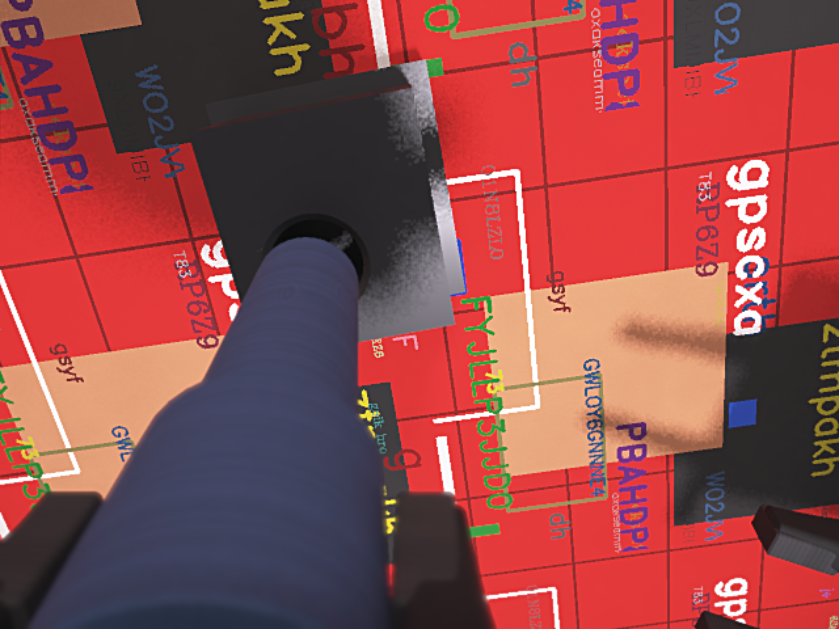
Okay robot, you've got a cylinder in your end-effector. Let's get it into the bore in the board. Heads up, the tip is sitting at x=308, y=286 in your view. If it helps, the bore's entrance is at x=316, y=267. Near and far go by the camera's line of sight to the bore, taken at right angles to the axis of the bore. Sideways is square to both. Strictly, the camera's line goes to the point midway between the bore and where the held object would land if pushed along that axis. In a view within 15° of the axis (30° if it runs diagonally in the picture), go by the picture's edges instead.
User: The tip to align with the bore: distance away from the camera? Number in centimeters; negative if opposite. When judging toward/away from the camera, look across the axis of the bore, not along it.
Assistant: 0.00

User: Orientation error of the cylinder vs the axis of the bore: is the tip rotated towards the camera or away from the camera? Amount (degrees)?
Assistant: Away, 1.5 degrees

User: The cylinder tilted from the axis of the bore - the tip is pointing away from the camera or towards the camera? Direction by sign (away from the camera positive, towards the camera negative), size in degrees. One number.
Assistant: 1.5

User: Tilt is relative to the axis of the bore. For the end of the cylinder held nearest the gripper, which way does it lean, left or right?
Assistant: right
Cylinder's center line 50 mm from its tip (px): x=286, y=378
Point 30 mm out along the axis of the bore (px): x=299, y=305
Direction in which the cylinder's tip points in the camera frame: [-0.09, -0.36, 0.93]
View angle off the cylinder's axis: 18.9 degrees
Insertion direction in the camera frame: [-0.03, -0.36, 0.93]
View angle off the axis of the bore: 18.3 degrees
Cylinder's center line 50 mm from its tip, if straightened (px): x=268, y=378
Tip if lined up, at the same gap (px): x=307, y=286
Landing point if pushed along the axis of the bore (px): x=316, y=267
